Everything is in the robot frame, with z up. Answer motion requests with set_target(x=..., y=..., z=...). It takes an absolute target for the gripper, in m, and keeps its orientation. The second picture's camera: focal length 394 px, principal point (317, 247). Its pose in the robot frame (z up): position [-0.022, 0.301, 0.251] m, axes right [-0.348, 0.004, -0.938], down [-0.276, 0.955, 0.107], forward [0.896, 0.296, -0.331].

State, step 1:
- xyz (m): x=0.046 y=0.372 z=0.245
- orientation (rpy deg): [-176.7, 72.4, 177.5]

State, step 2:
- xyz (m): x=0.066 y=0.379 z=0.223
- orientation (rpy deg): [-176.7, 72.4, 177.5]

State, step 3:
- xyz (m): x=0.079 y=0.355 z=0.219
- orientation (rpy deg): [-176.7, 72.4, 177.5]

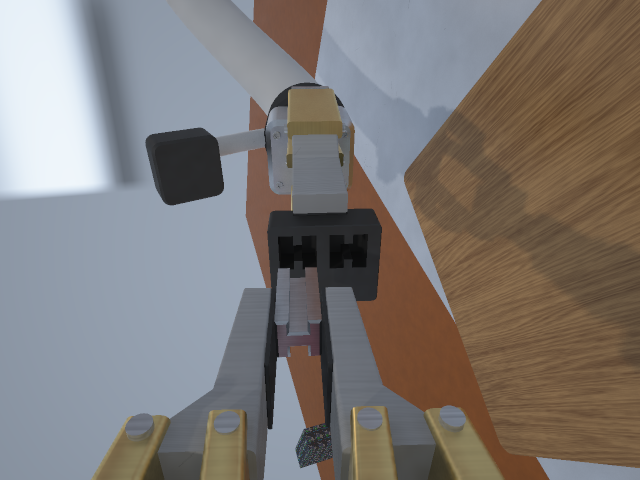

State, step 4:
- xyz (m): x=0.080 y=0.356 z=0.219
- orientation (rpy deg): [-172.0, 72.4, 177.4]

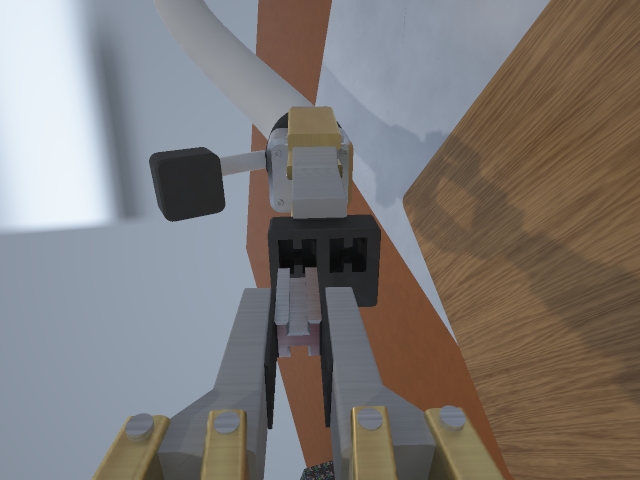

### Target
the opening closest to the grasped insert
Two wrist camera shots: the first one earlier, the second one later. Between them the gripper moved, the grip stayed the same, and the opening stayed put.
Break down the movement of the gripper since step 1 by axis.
x=0.034 y=-0.016 z=-0.026
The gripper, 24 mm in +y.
set_target(x=0.080, y=0.380, z=0.219)
